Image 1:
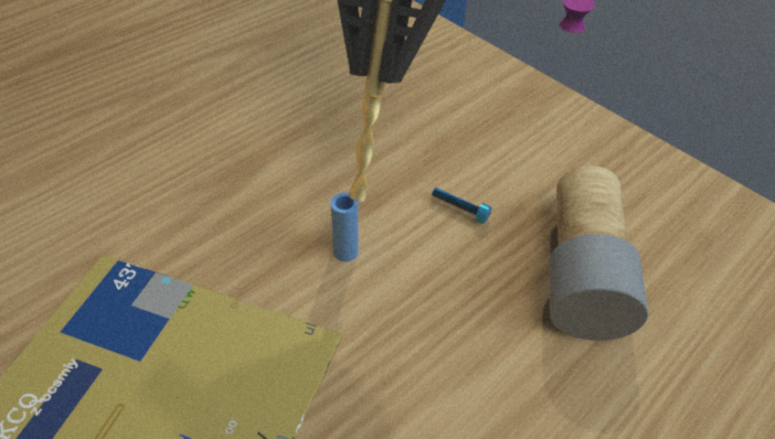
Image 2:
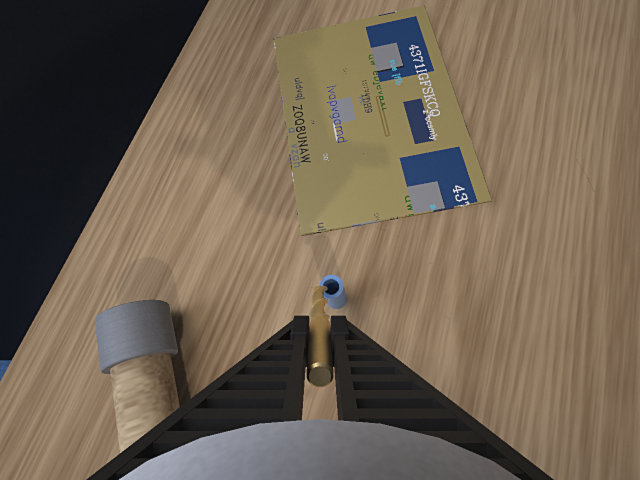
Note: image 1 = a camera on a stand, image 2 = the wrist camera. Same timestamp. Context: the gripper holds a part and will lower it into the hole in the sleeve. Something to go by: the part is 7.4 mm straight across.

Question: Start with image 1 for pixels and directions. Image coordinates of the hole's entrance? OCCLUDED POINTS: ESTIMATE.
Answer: (344, 202)
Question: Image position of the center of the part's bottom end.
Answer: (357, 198)
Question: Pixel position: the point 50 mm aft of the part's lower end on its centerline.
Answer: (375, 79)
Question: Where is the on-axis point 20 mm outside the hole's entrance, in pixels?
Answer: (343, 168)
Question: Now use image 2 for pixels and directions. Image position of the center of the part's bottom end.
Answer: (320, 288)
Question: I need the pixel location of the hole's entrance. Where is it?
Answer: (331, 286)
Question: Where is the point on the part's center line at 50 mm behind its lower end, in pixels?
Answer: (320, 331)
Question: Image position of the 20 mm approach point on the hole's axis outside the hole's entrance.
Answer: (327, 276)
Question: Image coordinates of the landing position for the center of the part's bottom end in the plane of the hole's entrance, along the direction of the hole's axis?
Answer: (320, 290)
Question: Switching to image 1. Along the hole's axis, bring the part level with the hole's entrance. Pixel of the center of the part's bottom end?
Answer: (357, 204)
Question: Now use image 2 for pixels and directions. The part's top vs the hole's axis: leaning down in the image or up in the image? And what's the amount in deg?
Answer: Down, 29.0 degrees
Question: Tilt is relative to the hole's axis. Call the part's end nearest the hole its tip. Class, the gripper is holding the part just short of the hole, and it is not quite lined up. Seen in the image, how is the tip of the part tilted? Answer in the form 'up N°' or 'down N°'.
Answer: up 29.0°
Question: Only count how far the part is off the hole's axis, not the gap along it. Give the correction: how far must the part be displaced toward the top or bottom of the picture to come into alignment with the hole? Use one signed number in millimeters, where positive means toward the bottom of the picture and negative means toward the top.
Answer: -2 mm
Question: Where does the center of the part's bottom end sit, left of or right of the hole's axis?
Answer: Left
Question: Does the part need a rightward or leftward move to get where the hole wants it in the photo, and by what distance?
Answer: Rightward, 5 mm
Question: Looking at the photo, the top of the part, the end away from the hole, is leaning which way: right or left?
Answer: right
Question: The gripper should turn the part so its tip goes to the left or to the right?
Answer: So the tip goes to the right.
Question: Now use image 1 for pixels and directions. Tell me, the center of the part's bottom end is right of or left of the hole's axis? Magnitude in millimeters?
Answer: Right, 5 mm
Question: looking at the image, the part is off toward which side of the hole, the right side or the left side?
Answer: the right side
